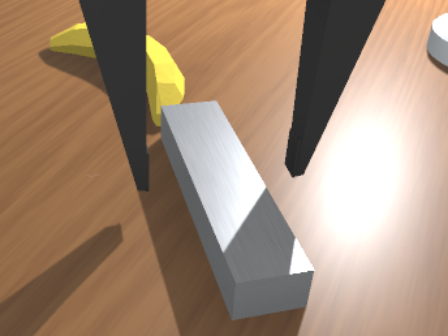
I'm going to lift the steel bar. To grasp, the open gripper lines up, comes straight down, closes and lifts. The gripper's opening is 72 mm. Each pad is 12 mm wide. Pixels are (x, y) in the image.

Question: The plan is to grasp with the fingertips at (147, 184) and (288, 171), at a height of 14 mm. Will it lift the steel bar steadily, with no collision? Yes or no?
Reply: Yes
